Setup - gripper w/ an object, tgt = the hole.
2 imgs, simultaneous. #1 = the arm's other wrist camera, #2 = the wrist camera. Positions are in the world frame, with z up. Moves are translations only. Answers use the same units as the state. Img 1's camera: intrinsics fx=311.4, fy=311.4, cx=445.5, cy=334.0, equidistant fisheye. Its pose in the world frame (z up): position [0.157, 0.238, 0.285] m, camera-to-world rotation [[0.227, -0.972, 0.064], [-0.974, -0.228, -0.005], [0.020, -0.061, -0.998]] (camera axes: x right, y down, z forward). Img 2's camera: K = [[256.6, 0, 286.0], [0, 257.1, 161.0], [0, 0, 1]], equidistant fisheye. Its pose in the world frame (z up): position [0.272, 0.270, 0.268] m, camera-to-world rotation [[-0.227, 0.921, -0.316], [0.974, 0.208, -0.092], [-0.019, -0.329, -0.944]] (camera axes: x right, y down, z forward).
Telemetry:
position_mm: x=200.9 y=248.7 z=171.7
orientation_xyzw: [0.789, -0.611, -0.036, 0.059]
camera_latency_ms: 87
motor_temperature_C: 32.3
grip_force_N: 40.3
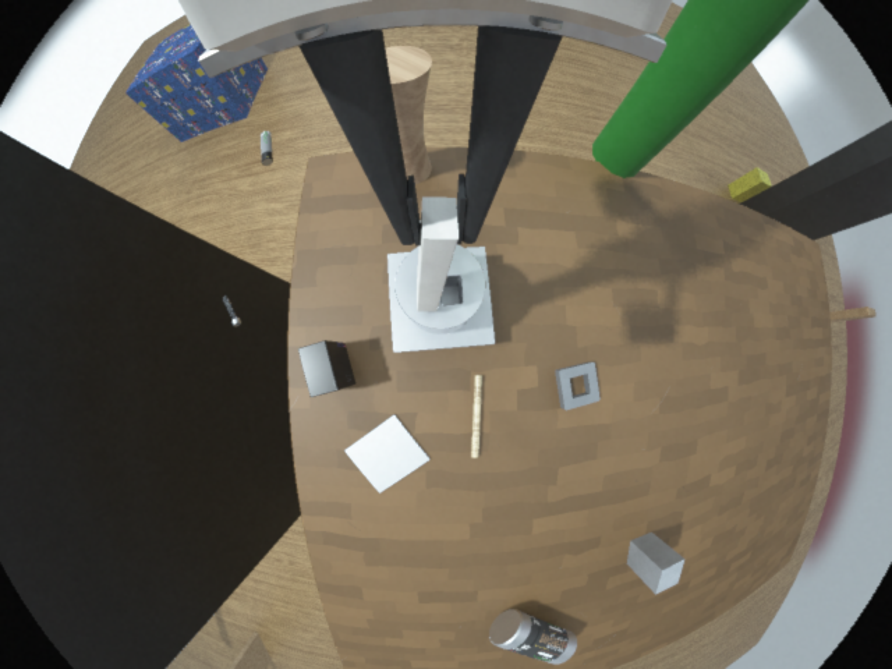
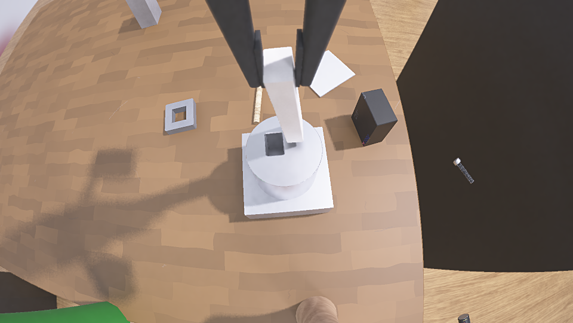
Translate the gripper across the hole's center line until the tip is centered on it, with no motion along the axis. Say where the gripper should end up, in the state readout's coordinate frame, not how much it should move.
x=211.2 y=235.0 z=171.7

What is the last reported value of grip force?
40.3 N
